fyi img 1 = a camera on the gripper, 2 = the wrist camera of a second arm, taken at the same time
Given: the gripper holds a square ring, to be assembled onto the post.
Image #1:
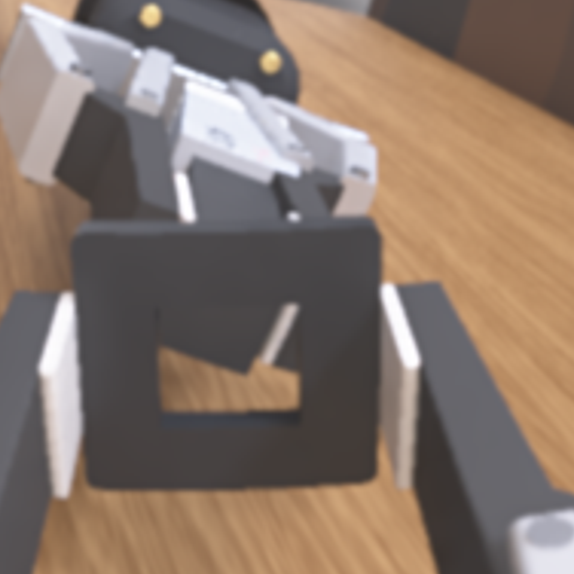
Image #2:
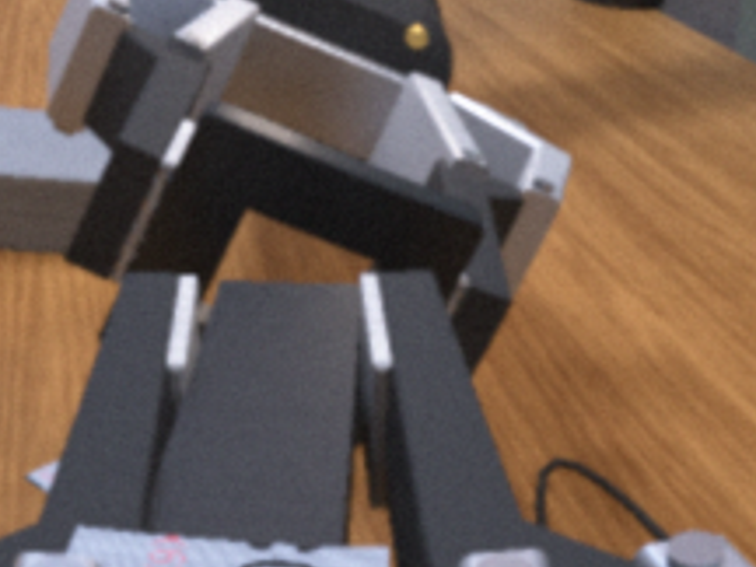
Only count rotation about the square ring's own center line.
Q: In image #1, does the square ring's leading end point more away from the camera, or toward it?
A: away

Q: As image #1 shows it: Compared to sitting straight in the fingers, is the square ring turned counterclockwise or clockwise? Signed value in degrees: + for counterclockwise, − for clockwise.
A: 0.0
